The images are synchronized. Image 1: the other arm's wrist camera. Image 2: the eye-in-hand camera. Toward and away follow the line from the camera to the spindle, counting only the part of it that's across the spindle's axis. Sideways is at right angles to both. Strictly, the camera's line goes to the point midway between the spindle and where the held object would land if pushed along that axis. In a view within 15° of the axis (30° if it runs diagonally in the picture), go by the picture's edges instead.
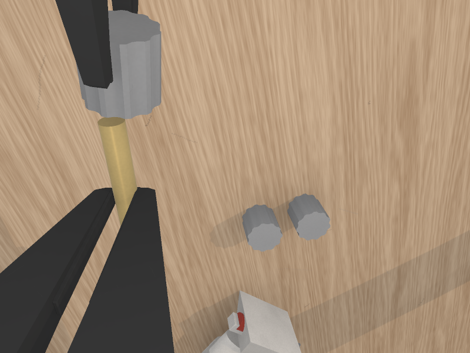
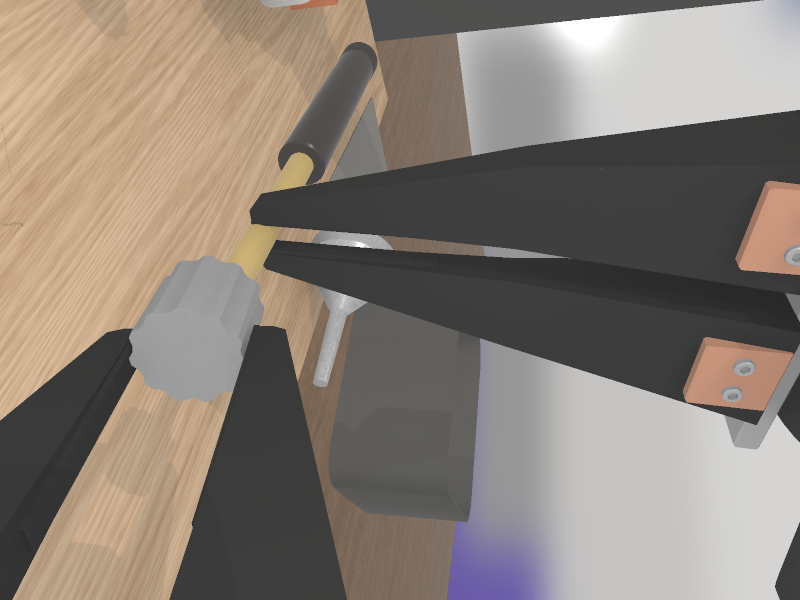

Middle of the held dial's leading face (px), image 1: [122, 97]
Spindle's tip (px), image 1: [111, 120]
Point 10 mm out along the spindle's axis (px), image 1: [104, 84]
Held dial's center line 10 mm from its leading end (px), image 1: [119, 60]
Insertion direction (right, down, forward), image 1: [0.00, 0.84, 0.55]
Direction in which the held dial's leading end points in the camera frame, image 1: [-0.13, 0.73, 0.67]
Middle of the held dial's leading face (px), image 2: [212, 300]
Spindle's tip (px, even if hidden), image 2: [226, 296]
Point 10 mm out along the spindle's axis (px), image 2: [207, 328]
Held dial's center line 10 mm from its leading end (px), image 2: [200, 330]
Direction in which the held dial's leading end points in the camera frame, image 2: [-0.03, -0.51, 0.86]
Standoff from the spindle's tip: 6.8 mm
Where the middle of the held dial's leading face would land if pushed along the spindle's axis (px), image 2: [225, 279]
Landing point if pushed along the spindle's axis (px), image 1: [127, 121]
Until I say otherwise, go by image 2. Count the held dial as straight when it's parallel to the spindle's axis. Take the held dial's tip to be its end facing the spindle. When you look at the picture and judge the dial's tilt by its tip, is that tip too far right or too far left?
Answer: The tip is too far left.
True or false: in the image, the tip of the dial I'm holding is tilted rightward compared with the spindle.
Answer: False
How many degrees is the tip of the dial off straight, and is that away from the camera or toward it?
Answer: 11.6°, away from the camera
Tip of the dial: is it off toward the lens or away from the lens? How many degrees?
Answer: Away from the lens, 11.6°
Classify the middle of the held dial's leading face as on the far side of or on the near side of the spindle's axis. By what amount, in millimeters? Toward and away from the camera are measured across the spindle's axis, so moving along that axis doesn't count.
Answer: 4.0 mm to the near side
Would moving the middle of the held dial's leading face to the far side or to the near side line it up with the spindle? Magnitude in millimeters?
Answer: 4.0 mm to the far side
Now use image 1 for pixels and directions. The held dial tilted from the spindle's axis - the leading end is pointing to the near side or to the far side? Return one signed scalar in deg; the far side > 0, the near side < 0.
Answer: +11.3
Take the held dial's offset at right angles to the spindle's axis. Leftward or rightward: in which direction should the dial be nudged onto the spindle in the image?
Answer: Leftward
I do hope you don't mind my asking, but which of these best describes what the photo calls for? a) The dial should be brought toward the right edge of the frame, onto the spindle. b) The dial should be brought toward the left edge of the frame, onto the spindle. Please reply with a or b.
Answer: b
